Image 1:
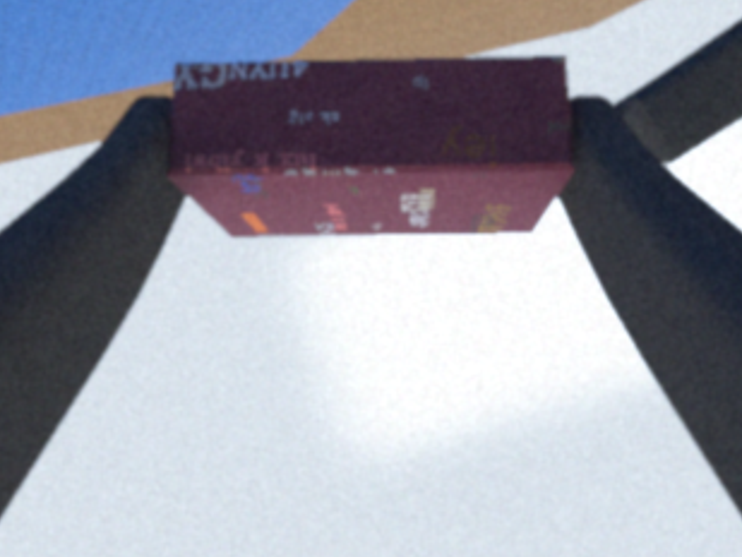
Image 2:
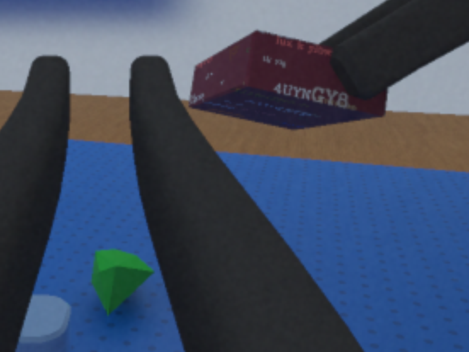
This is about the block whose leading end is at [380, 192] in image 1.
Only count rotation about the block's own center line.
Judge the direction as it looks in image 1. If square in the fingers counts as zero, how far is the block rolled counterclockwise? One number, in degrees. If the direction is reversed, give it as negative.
0
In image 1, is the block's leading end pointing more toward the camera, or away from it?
Away
